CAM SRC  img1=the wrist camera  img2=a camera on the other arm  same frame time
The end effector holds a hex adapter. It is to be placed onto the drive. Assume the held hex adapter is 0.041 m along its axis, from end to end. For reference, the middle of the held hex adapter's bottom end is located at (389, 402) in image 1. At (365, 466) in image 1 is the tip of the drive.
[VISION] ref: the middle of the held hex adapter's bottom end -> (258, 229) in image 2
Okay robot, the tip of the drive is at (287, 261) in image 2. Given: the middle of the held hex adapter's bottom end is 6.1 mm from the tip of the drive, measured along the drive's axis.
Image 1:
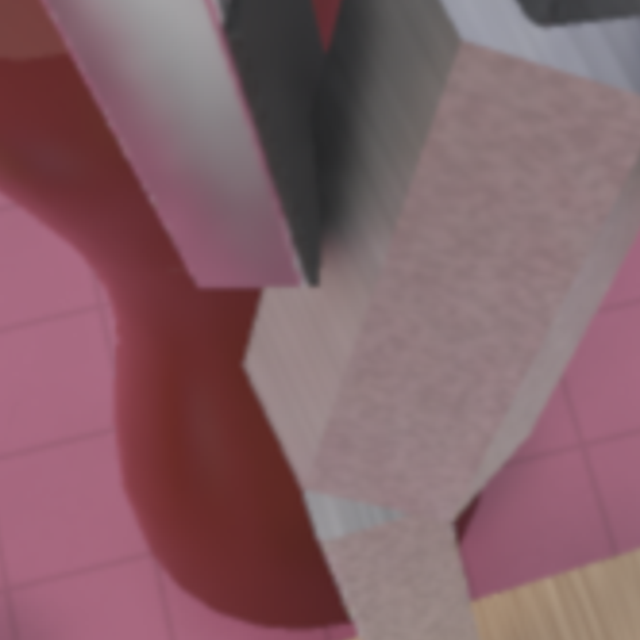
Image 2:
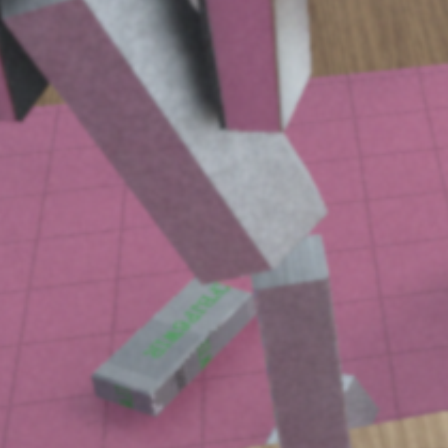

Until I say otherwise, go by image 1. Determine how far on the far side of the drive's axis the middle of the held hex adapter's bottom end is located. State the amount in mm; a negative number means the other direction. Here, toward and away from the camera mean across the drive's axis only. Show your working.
Image 1: leading end at (389, 402), drive at (365, 466)
Image 2: leading end at (258, 229), drive at (287, 261)
Let g be the gap along the axis, d the offset away from image 1's camera, and s the offset to the right in image 1
s ≈ 2.9 mm
In image 1 it looks 3.7 mm out along the axis: 0.48 g + 0.88 d - 0.02 s = 3.7
In image 2 it looks 4.4 mm out along the axis: 0.8 g - 0.6 d + 0.01 s = 4.4
Solving: g = 6.2 mm, d = 0.9 mm
Answer: 0.9
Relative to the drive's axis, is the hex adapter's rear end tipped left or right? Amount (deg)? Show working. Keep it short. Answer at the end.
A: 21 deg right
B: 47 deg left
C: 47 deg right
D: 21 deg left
Leading end at (389, 402)
30 mm back along its center line: (512, 96)
If it were straight, that would be at (309, 116)
The difference has a component of 203.1 px right
At about 18.67 px/mm, that's 203.1 / 18.67 = 10.9 mm
Its rear end leans asin(10.9 / 30) = 21° that way, so its leading end points left
Answer: A
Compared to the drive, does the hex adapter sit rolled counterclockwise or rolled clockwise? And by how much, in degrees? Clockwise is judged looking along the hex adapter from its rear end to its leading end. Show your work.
Across its leading end, its midline runs from (272, 429) to (498, 378)
Matched to the drive, that would run from (267, 414) to (504, 391)
So it's rolled about 8° counterclockwise
Answer: Counterclockwise, 8 deg
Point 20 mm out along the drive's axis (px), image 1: (315, 313)
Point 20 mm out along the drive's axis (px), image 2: (267, 128)
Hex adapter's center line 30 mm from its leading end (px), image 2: (126, 39)
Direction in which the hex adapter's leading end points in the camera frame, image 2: [0.36, 0.72, 0.59]
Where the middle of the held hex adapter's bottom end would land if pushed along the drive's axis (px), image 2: (264, 268)
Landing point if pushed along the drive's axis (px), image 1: (401, 445)
